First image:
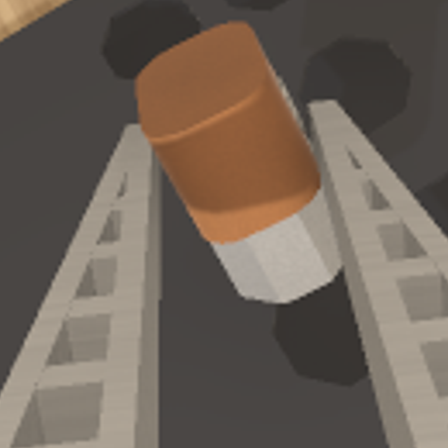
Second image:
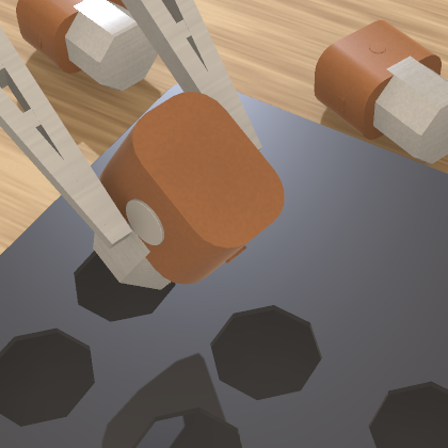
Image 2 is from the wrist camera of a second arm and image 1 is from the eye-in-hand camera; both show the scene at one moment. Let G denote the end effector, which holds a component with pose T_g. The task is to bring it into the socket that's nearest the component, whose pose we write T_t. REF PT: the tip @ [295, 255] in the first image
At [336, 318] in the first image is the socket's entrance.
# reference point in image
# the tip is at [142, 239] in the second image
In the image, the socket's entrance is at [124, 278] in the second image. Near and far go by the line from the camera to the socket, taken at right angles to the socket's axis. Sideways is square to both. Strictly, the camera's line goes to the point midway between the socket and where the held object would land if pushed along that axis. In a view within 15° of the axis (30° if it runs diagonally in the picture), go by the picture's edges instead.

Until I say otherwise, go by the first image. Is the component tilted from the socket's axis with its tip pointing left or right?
right
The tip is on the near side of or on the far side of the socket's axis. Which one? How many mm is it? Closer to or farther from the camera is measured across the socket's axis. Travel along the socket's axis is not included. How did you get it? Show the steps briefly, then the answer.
The first image: tip at [295, 255], socket at [336, 318]
The second image: tip at [142, 239], socket at [124, 278]
Let g be the gap along the axis, d the offset away from the first image's camera, and s the offset to the right in the first image
s ≈ -1.9 mm
In the first image it looks 11.5 mm out along the axis: 0.34 g + 0.94 d + 0.01 s = 11.5
In the second image it looks 7.2 mm out along the axis: 0.63 g - 0.63 d - 0.46 s = 7.2
Solving: g = 16.4 mm, d = 6.3 mm
Final answer: far side, 6.3 mm
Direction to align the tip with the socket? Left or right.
right
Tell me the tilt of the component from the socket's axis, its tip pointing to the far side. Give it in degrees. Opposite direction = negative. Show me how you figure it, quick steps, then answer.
Tip at [295, 255]
30 mm back along its center line: [218, 113]
If it were straight, that would be at [259, 177]
The difference has a component of 89.2 px to the far side
At about 5.81 px/mm, that's 89.2 / 5.81 = 15.4 mm
Its rear end leans asin(15.4 / 30) = 31° that way, so its tip points to the near side
Final answer: -31
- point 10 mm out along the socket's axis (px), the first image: [327, 298]
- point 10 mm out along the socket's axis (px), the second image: [119, 249]
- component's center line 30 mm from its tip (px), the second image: [194, 183]
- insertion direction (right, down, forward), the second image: [0.03, 0.72, 0.69]
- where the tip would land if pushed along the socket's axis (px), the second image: [150, 287]
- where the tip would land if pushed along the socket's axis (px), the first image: [312, 290]
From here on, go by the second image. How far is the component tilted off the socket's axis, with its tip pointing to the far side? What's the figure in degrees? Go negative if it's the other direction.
23
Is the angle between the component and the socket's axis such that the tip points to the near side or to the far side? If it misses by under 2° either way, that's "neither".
far side
